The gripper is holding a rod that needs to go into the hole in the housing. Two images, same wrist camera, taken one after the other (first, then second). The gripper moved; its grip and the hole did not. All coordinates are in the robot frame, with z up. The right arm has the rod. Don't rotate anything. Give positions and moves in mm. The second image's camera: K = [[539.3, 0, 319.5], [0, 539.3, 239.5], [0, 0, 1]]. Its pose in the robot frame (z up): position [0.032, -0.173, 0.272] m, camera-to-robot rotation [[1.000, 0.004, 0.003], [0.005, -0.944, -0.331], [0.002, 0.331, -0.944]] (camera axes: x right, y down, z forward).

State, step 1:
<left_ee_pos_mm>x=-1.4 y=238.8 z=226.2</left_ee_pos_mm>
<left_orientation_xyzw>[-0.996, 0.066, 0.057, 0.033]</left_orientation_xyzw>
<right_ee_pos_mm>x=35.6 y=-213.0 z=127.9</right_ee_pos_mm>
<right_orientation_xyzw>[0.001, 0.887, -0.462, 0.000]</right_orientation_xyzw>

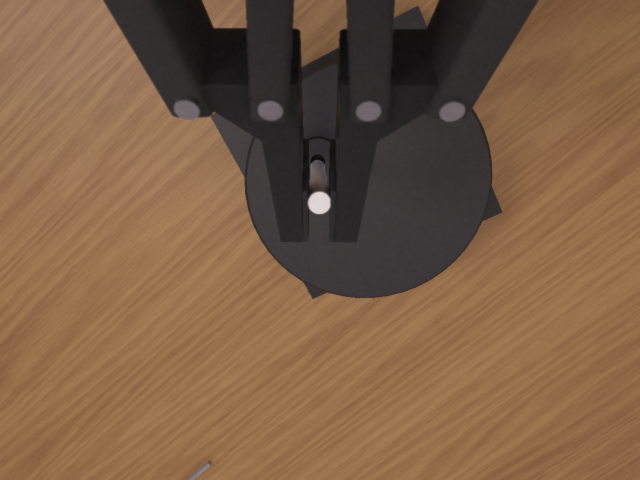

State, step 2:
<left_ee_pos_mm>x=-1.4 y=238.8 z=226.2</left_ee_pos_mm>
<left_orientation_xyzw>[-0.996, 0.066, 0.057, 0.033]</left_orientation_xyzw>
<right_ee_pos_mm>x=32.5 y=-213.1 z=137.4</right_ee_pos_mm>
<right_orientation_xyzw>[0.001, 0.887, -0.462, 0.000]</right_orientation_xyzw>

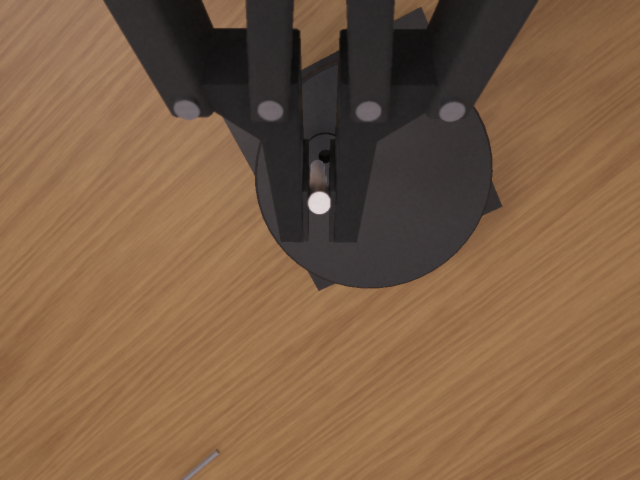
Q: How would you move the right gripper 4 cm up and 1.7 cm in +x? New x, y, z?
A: x=49.5 y=-213.1 z=177.4
